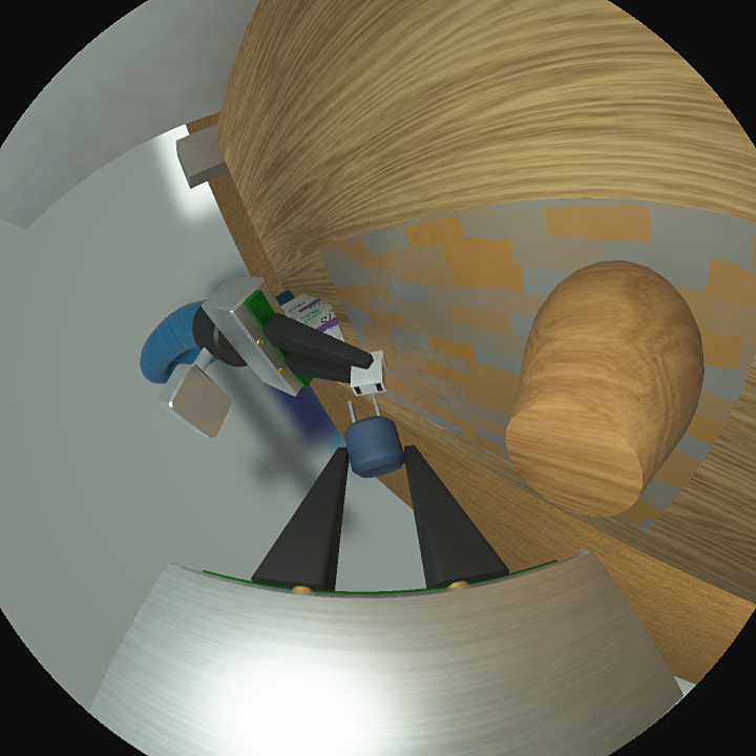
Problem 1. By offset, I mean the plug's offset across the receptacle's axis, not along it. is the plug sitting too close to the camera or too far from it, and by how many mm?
too close to the camera, 10.0 mm
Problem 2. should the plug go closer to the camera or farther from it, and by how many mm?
farther from the camera, 10.0 mm
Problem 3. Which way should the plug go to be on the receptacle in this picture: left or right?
right
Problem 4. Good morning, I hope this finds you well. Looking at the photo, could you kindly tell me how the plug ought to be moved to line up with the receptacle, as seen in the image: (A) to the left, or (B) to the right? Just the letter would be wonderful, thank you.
B
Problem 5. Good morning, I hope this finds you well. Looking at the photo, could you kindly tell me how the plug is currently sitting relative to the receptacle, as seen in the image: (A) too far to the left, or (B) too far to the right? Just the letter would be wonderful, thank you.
A
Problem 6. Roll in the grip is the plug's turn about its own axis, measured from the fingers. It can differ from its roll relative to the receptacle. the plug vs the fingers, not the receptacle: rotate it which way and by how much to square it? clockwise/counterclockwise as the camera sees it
clockwise, 10°
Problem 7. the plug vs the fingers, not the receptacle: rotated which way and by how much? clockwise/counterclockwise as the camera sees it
counterclockwise, 10°
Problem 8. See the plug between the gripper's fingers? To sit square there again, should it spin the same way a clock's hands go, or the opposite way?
It should spin the same way as a clock's hands, by 10°.
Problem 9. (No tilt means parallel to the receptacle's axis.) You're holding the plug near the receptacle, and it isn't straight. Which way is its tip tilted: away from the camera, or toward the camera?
toward
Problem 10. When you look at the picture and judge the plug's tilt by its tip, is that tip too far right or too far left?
The tip is too far left.
